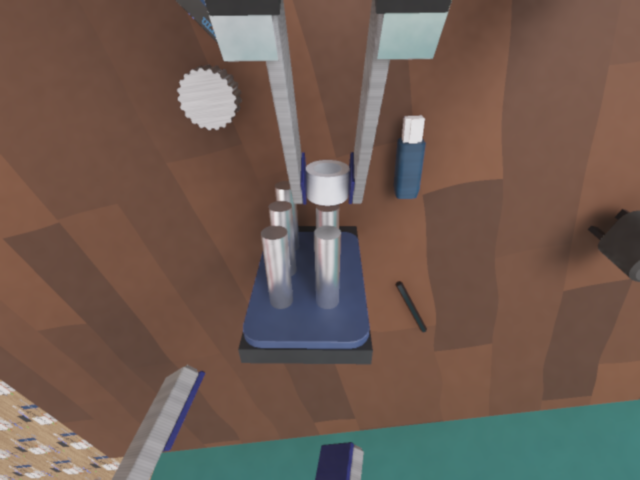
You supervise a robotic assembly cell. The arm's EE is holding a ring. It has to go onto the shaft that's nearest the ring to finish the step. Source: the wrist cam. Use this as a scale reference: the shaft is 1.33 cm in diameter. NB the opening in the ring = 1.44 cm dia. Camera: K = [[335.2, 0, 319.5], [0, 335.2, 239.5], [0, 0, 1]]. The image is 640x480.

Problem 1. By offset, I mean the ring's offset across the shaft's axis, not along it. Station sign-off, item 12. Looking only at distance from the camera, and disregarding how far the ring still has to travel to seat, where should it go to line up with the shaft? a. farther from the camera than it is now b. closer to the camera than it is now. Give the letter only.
a

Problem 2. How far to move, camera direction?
6.5 mm away from the camera.
